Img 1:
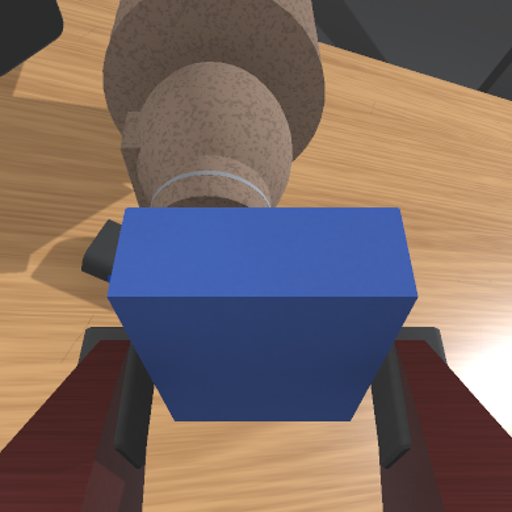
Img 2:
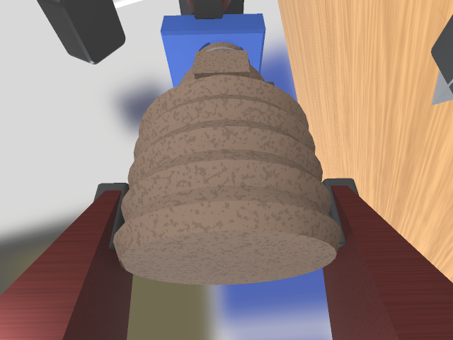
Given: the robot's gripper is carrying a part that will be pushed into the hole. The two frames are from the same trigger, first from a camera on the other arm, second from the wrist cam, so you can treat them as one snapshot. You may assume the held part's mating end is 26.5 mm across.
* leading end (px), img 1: (210, 239)
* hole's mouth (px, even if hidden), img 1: (255, 307)
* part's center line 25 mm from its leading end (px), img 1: (214, 159)
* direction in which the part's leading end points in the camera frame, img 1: [0.03, 0.86, -0.52]
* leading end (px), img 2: (221, 69)
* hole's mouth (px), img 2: (221, 65)
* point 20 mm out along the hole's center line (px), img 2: (222, 90)
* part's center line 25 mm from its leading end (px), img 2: (223, 106)
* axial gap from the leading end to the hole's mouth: 17.1 mm
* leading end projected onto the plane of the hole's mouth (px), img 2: (221, 47)
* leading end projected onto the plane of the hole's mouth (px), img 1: (205, 307)

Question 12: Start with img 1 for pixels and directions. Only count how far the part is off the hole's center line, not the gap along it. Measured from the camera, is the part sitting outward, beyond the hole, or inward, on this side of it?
Outward

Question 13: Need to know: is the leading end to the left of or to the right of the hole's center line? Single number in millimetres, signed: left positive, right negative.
9.7

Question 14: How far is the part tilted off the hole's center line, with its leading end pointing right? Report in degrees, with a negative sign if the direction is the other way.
2
